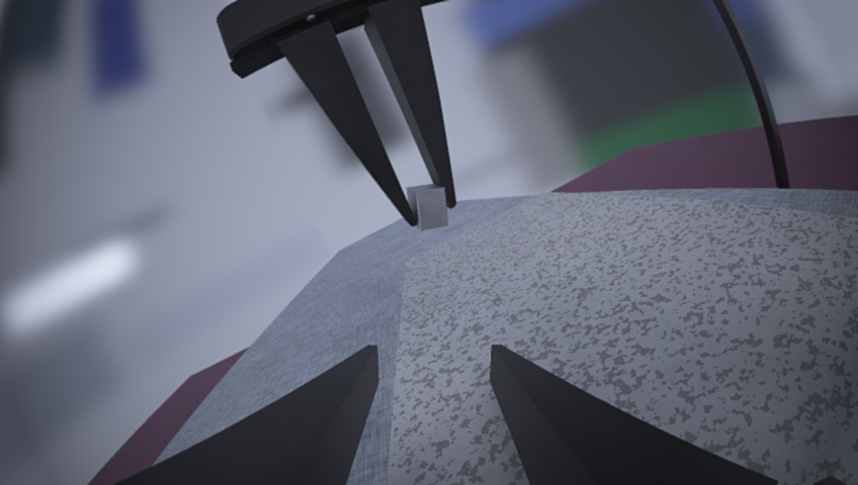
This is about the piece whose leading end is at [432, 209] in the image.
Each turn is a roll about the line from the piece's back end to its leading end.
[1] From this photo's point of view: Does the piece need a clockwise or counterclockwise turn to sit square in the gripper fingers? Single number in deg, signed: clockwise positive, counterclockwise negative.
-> -17

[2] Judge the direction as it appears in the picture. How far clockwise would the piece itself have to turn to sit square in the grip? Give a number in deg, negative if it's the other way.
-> -17
